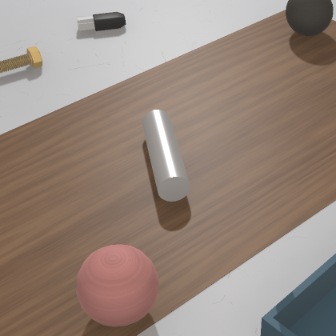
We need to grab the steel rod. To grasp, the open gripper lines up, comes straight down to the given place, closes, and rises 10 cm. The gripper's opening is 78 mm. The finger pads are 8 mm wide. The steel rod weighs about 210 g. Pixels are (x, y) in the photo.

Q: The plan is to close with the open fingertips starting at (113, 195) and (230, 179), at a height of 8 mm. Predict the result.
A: It's held firmly, and lifts cleanly.
